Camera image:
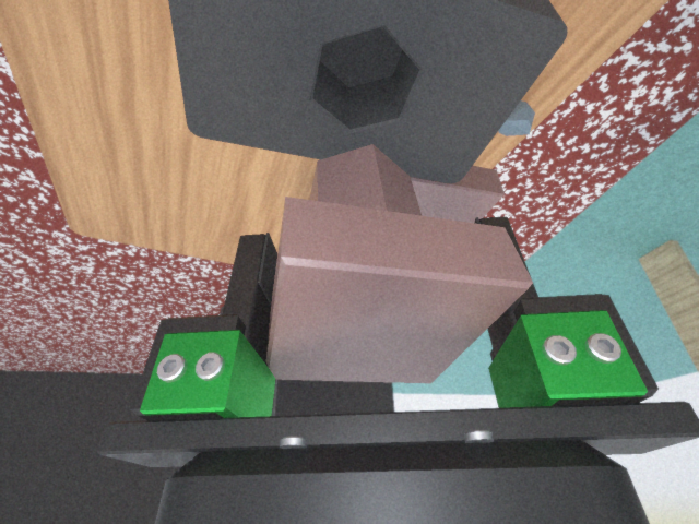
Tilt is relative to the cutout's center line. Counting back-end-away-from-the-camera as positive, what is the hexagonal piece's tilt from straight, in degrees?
-9 degrees
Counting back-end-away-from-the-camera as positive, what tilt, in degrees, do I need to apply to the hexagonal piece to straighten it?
9 degrees
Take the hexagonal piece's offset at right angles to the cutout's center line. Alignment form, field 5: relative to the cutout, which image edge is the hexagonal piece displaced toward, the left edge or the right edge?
Left edge
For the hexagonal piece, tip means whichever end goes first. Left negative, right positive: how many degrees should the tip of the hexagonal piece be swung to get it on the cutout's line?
4°
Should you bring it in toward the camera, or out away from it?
In toward the camera
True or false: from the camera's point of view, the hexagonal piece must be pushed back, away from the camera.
False
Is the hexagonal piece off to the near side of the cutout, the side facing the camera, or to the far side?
far
